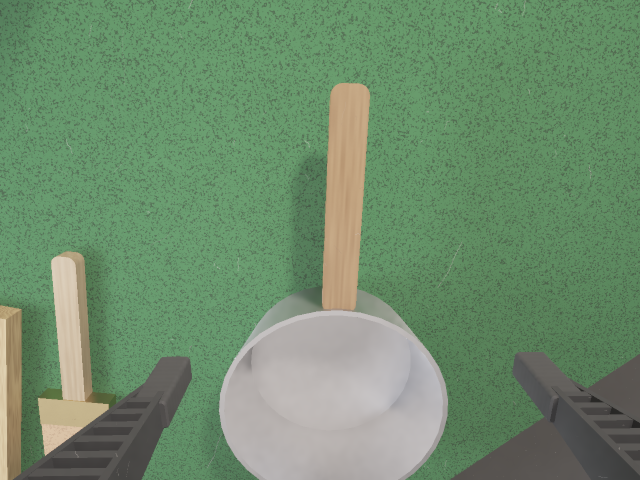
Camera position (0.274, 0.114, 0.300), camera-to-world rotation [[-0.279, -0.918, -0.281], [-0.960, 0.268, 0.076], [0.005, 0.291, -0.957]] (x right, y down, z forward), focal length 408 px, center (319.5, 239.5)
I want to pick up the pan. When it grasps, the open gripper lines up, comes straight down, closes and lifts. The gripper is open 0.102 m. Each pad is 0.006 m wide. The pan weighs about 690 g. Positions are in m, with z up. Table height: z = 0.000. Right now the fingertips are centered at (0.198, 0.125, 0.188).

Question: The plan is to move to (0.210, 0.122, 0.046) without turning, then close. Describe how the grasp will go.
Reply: It swings in the fingers, since they grip too far from its center of mass.
